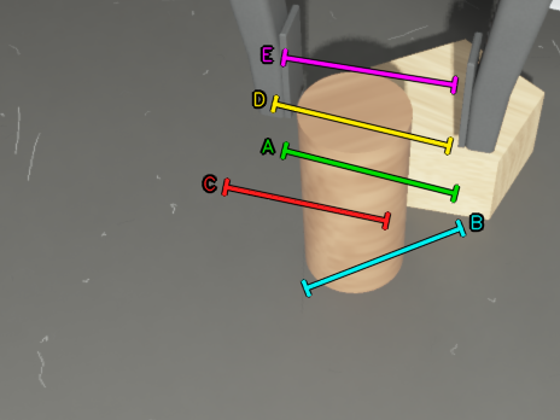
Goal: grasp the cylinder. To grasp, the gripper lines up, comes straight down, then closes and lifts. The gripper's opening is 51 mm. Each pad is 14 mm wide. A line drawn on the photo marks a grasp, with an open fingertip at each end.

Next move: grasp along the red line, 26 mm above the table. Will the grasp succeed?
No.
